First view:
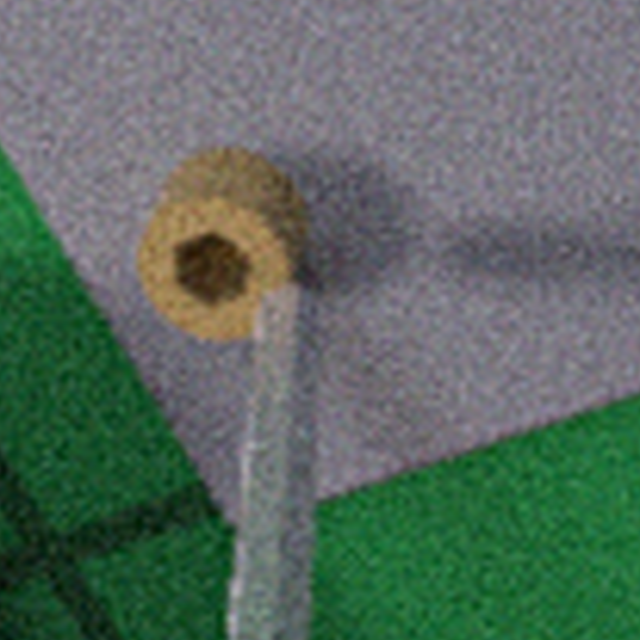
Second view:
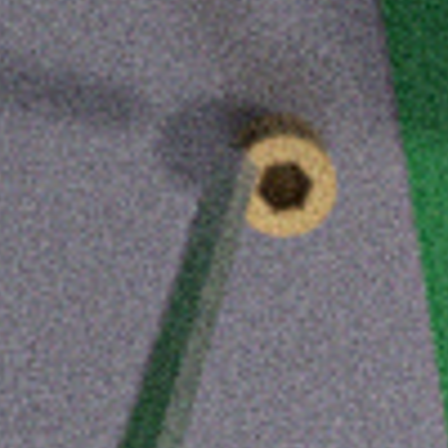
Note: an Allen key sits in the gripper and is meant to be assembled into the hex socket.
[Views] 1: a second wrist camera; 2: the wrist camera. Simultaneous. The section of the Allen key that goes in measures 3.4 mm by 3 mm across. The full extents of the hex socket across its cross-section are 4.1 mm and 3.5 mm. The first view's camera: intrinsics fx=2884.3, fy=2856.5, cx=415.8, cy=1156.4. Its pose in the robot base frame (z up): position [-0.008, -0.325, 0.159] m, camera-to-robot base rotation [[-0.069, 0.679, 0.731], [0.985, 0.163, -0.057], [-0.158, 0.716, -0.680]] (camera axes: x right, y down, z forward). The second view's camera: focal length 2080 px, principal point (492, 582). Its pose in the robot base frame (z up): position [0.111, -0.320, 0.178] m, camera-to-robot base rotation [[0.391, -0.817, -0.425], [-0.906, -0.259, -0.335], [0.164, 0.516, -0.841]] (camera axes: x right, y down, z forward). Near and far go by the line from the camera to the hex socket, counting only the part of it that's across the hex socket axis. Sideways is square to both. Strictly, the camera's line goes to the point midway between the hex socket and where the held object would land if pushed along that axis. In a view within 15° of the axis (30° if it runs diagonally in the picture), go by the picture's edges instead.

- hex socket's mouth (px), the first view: (213, 270)
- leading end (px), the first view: (290, 314)
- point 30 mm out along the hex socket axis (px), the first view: (63, 637)
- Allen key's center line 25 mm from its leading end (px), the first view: (271, 594)
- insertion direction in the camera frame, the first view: [0.16, -0.72, 0.68]
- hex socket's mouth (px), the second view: (284, 187)
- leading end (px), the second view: (234, 168)
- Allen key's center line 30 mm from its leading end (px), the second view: (178, 352)
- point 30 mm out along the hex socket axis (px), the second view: (324, 366)
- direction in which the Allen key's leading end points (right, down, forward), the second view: [0.00, -0.53, 0.85]
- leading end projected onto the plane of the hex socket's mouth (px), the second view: (233, 159)
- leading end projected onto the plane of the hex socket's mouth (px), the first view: (297, 296)

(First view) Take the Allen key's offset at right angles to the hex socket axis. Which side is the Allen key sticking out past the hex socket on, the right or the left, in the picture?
right

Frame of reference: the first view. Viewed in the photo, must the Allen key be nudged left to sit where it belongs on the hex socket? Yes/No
Yes

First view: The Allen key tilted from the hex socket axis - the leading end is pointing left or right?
left

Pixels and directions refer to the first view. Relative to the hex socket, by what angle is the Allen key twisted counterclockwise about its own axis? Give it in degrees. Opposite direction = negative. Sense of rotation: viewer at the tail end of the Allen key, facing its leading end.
-9.3

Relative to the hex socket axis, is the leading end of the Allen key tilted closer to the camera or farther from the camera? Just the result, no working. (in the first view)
farther
